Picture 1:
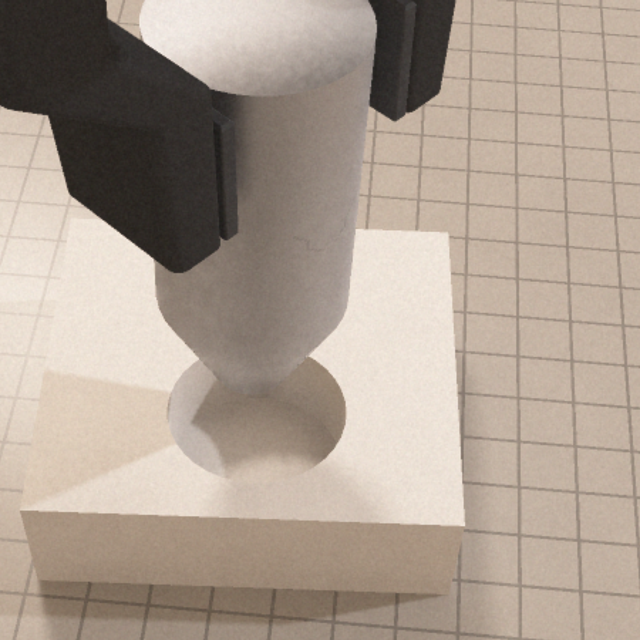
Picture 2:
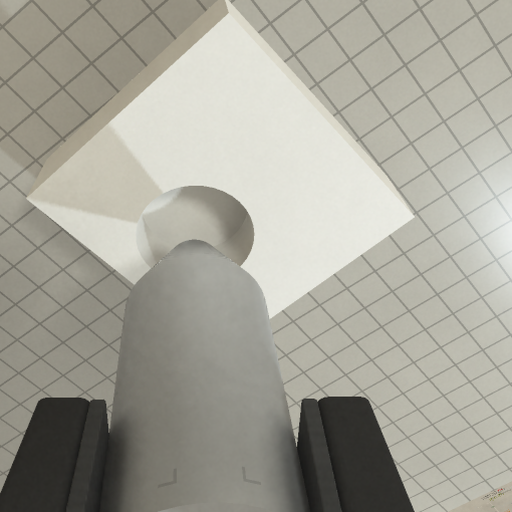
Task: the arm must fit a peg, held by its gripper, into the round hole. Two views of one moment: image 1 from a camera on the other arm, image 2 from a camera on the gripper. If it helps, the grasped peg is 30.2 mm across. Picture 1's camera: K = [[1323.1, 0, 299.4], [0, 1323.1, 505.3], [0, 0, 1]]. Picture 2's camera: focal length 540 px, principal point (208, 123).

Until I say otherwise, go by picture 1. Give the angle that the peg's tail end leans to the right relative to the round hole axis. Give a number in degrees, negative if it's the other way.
1.0
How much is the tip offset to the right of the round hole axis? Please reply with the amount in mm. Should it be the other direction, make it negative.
-1
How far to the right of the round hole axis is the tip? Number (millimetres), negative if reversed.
-1
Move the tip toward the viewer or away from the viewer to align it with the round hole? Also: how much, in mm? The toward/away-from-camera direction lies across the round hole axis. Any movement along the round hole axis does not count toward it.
0 mm
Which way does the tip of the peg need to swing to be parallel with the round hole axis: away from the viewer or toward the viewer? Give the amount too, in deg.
Away, 1.0°
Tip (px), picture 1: (251, 366)
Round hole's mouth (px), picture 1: (257, 410)
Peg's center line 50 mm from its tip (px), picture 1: (256, 123)
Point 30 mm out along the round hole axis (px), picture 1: (257, 289)
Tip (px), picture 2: (193, 260)
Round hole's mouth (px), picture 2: (195, 237)
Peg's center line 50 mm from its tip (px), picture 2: (202, 458)
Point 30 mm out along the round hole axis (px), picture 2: (195, 320)
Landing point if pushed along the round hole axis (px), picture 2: (193, 233)
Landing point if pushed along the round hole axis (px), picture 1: (251, 408)
